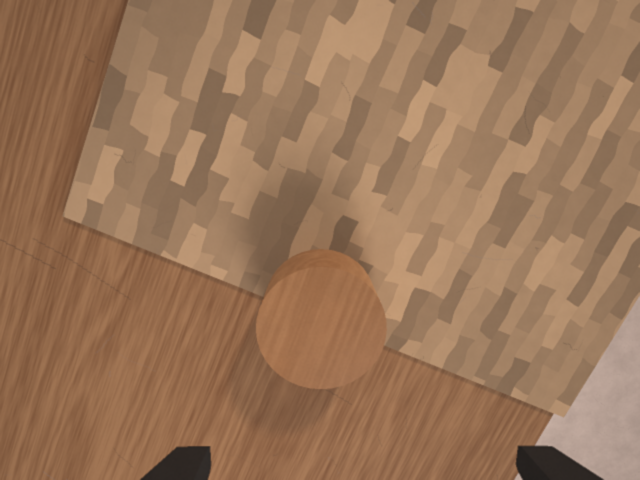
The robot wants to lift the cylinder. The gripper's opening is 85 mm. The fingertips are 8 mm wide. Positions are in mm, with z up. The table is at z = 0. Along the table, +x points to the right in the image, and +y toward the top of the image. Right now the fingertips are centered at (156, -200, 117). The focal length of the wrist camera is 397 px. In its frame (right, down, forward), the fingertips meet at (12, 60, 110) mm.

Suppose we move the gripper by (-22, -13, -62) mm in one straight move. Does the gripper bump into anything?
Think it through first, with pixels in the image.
Path of the gripper's tip: (364, 455) to (296, 378)
Height above the table: 117 mm to 55 mm
Nothing is in the way.
Answer: No
